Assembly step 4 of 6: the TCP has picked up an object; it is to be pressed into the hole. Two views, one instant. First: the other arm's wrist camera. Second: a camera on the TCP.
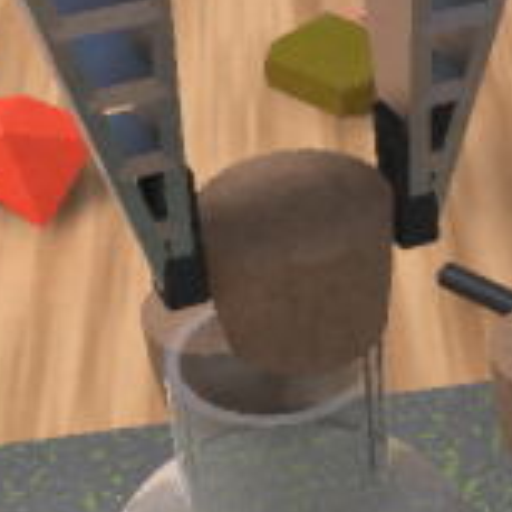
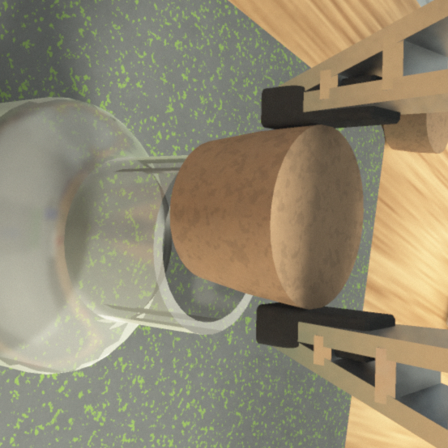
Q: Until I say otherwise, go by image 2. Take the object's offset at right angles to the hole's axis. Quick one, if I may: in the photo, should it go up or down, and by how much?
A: Down, 6.7 mm
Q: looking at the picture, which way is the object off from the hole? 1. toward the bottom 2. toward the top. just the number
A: 2
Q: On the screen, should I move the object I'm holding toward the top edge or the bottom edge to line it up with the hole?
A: bottom
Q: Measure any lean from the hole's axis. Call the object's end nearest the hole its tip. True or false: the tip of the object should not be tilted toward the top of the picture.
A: True
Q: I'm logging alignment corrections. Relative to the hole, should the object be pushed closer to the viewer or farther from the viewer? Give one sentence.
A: It should be pushed farther from the viewer.
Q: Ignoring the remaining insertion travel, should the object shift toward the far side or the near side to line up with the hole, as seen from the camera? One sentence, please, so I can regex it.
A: It should shift toward the far side.
